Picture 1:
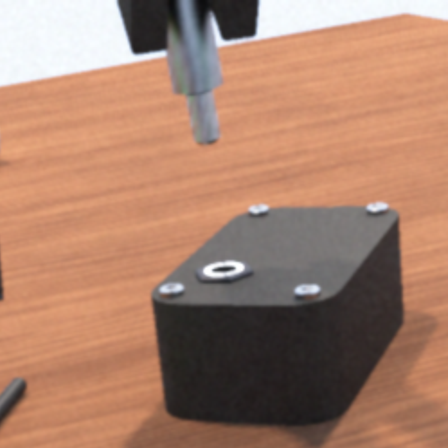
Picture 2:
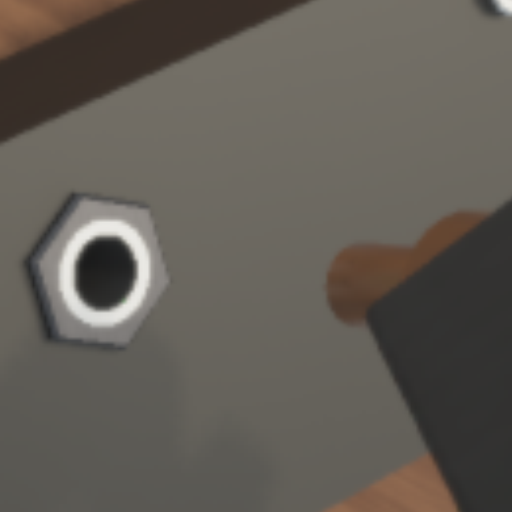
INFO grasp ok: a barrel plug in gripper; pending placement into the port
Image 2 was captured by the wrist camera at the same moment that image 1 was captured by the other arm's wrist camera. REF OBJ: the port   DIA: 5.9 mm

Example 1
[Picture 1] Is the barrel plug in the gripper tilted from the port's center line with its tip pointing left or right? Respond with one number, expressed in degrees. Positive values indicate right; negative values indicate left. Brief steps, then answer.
Tip at (208, 142)
20 mm back along its center line: (189, 41)
If it were straight, that would be at (197, 40)
The difference has a component of 7.7 px left
At about 5.16 px/mm, that's 7.7 / 5.16 = 1.5 mm
Its tail end leans asin(1.5 / 20) = 4° that way, so its tip points right
So: 4

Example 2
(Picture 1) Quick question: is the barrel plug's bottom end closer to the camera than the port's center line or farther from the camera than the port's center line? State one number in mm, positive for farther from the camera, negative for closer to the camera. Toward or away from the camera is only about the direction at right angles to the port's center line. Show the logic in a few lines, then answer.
Picture 1: tip at (208, 142), port at (223, 269)
Picture 2: tip at (353, 284), port at (104, 272)
Let g be the gap along the axis, d the offset away from picture 1's camera, and s the offset to the right in picture 1
s ≈ -0.5 mm
In picture 1 it looks 25.3 mm out along the axis: 0.95 g + 0.3 d = 25.3
In picture 2 it looks -1.9 mm across the axis (down is positive): -0.79 d + 0.61 s = -1.9
Solving: g = 26.0 mm, d = 2.0 mm
So: 2.0

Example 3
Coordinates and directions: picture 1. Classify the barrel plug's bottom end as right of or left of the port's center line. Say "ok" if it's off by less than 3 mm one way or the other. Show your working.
Tip at (208, 142), port at (223, 269)
Gap along the axis ≈ 25.9 mm
Pushed straight in, it lands at (221, 266)
Its miss has a component of 2.5 px left
Scale that way ≈ 4.85 px/mm
Offset = 2.5 / 4.85 = 0.5 mm
So: ok
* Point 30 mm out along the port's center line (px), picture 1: (208, 123)
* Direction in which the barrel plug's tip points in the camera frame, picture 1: [0.20, 0.90, 0.40]
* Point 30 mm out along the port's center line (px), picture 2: (382, 319)
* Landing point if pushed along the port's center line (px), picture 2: (118, 249)

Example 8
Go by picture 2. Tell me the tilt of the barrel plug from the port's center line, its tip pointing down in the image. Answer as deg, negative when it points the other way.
2
